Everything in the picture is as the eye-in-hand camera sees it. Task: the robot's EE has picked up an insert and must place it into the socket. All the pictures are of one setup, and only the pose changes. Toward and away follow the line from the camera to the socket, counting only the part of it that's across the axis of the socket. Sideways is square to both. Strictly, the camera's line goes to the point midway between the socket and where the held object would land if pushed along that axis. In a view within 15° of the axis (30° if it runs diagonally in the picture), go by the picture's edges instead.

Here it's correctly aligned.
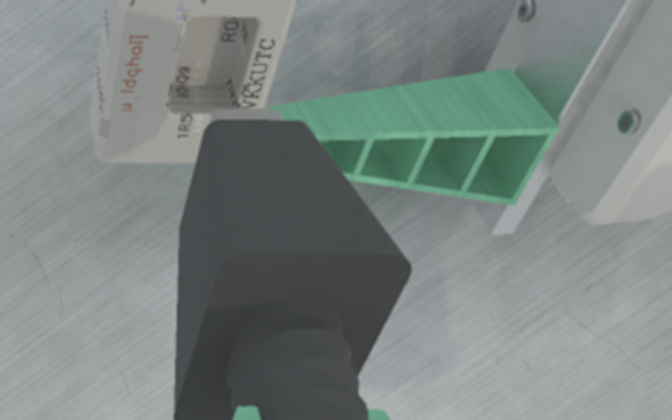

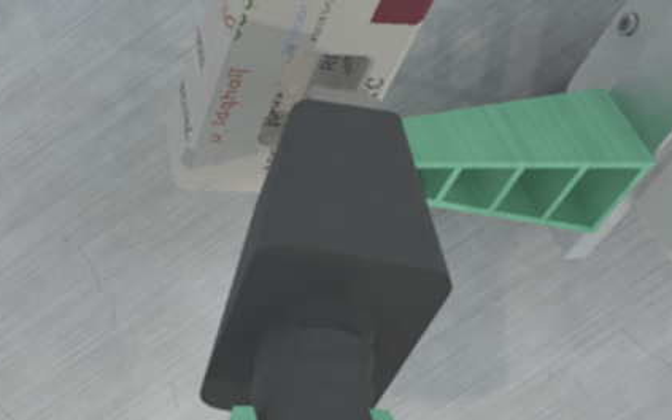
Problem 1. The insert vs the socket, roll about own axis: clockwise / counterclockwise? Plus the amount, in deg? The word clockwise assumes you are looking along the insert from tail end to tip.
2 degrees counterclockwise

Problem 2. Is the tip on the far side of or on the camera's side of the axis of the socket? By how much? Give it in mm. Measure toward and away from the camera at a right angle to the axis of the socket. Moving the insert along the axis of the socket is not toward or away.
2.5 mm to the camera's side

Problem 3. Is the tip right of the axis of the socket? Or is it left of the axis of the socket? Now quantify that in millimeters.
1.5 mm right

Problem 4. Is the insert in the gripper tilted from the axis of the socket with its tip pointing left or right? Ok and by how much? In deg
10 degrees right

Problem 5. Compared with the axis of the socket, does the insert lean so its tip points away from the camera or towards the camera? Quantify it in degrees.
7 degrees away
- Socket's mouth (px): (312, 105)

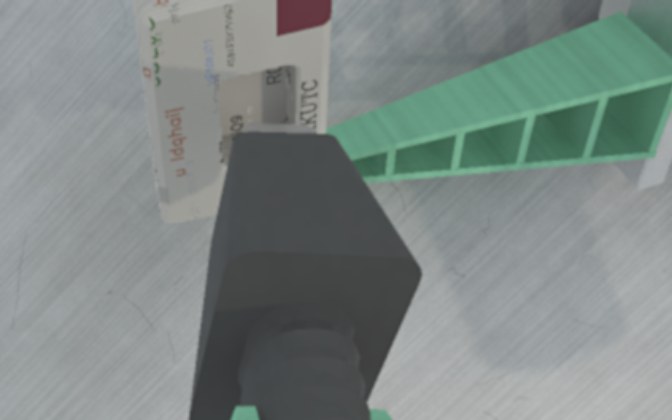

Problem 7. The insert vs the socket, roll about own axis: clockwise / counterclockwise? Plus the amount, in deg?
13 degrees clockwise

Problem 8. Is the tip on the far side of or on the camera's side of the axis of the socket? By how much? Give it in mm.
2.0 mm to the camera's side

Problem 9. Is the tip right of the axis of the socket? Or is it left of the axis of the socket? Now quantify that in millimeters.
0.5 mm left

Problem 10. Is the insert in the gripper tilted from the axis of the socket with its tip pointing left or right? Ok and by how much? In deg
4 degrees right

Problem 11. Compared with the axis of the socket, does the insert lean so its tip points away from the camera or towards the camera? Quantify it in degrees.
6 degrees away
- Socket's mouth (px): (258, 120)

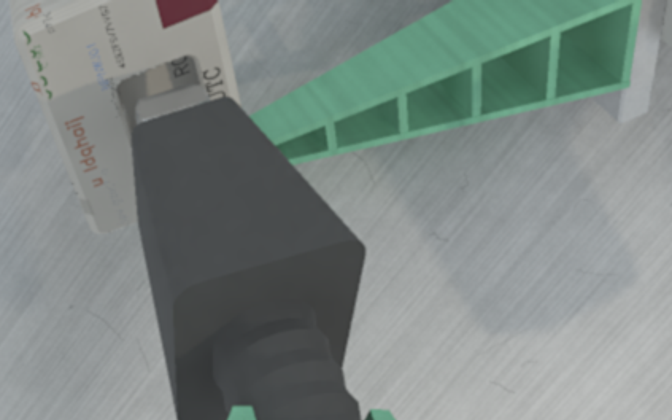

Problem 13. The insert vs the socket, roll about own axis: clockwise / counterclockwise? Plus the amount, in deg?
10 degrees clockwise

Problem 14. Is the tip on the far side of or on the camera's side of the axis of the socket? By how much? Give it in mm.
1.7 mm to the camera's side

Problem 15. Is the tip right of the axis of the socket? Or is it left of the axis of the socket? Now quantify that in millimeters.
0.5 mm left

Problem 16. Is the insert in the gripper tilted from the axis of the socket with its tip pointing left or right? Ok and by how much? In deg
6 degrees left

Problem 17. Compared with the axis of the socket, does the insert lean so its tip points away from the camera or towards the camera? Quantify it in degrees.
6 degrees towards
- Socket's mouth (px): (166, 117)

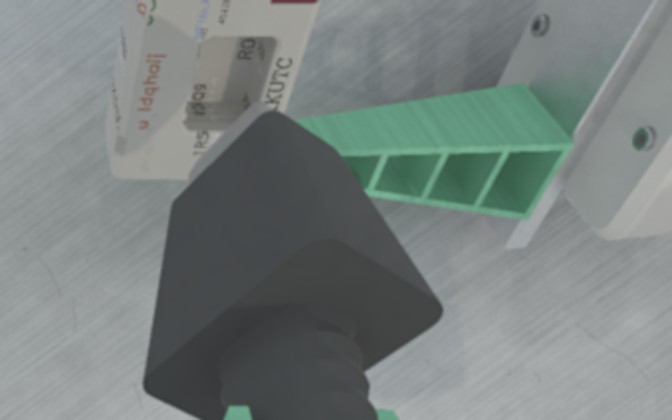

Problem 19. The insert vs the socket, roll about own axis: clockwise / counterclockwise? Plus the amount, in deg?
31 degrees clockwise

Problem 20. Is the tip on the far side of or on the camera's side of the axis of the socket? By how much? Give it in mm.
2.8 mm to the camera's side

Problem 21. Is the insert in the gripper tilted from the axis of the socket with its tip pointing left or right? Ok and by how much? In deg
2 degrees right
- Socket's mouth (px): (229, 87)

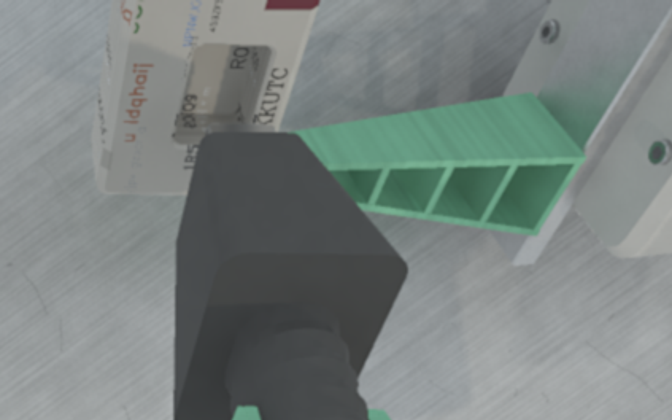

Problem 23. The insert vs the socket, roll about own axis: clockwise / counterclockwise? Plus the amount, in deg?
0 degrees

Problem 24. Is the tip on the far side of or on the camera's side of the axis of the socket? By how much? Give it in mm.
6.1 mm to the far side

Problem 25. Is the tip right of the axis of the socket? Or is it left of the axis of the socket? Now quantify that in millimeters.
1.7 mm left

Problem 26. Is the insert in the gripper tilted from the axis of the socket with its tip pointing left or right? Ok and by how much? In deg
1 degree left

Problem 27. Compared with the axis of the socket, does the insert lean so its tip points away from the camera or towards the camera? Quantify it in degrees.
3 degrees away
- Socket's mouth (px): (221, 99)
